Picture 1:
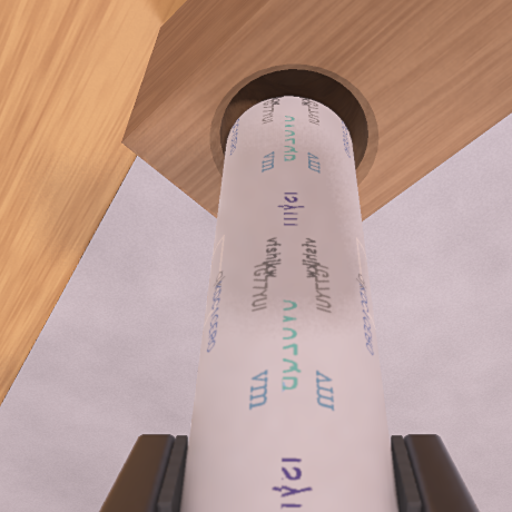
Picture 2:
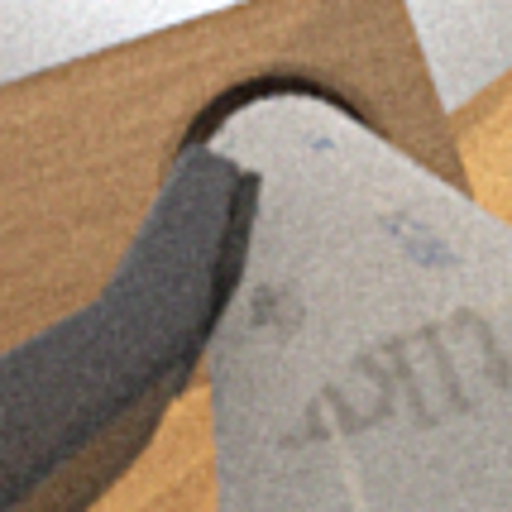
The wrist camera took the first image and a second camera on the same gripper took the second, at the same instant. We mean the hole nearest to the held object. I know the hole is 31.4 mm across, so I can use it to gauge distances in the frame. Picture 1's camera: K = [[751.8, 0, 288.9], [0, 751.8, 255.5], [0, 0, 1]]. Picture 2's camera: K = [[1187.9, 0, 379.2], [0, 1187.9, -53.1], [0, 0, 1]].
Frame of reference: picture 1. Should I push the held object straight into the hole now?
Yes. It's lined up and straight, so push it straight in.
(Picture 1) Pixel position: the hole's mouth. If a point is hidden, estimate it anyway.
(294, 143)
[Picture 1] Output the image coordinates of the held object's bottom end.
(289, 148)
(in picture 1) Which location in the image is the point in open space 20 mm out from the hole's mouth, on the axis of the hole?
(294, 197)
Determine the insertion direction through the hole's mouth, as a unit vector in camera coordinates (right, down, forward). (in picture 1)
[0.00, -0.63, 0.78]
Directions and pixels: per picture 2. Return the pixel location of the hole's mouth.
(279, 180)
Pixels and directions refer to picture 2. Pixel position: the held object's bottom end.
(286, 184)
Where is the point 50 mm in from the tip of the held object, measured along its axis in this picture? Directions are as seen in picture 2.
(327, 255)
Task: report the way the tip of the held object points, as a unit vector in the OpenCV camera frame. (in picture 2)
[-0.16, 0.05, 0.99]
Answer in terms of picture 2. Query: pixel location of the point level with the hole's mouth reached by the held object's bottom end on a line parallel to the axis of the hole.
(285, 182)
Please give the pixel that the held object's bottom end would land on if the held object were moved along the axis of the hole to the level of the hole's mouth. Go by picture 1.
(289, 143)
